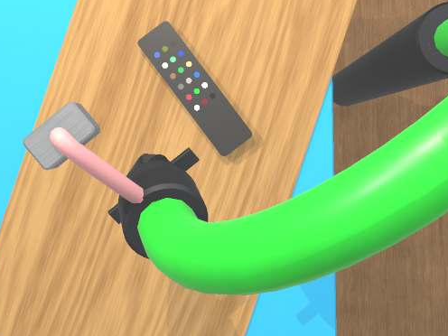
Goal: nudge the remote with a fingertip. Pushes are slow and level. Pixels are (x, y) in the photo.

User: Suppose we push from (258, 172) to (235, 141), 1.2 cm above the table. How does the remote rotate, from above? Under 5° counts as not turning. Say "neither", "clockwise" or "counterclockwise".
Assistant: neither
